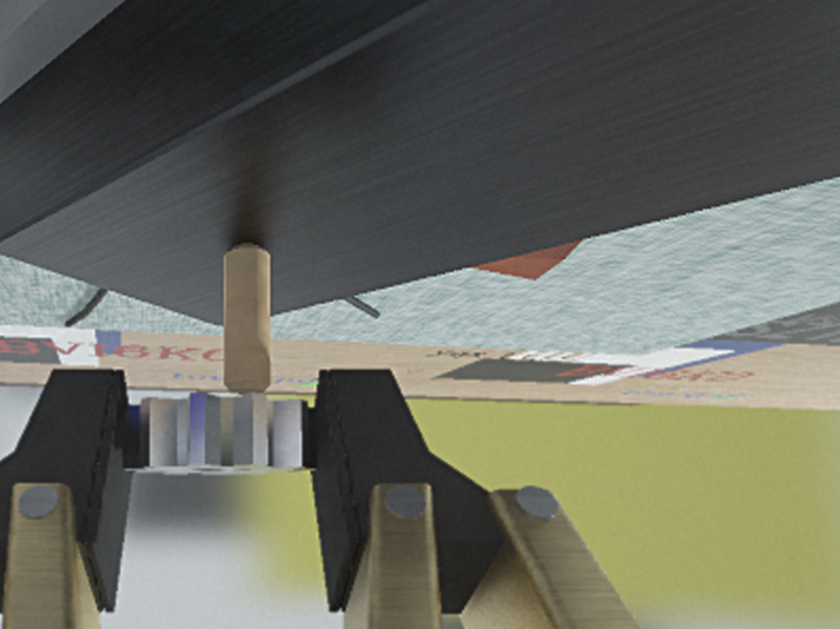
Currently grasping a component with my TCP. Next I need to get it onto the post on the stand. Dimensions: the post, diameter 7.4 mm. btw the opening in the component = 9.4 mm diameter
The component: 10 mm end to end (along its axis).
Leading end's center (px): (220, 409)
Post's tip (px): (247, 391)
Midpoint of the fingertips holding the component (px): (221, 410)
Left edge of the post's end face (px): (231, 391)
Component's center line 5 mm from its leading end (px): (220, 440)
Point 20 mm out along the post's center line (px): (248, 518)
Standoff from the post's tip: 3.0 mm
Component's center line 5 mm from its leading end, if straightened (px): (220, 440)
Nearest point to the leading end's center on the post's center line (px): (247, 410)
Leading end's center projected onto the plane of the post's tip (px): (220, 390)
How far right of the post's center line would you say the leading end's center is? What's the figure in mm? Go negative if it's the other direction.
-4.3
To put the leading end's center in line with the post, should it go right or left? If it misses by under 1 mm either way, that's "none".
Right
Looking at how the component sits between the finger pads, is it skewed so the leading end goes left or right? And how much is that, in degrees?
0°
